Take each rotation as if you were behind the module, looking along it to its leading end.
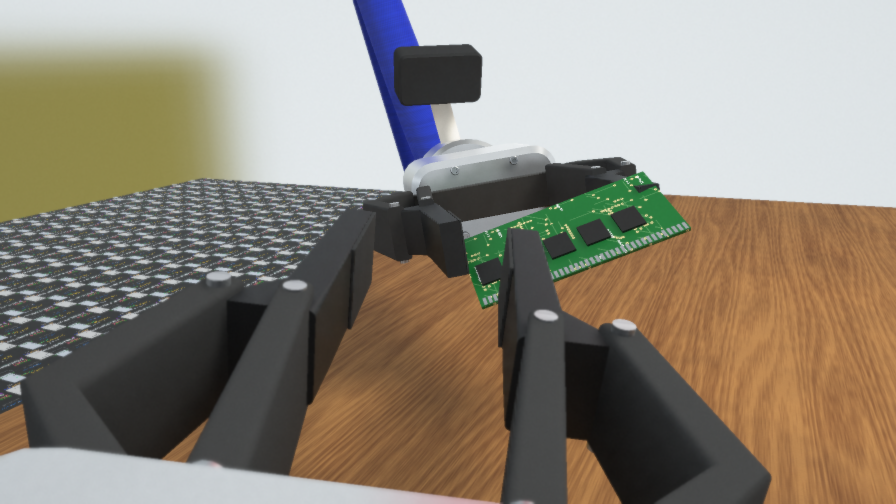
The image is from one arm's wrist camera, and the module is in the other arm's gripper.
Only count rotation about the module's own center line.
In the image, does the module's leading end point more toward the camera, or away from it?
toward

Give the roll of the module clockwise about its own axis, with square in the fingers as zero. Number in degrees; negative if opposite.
13
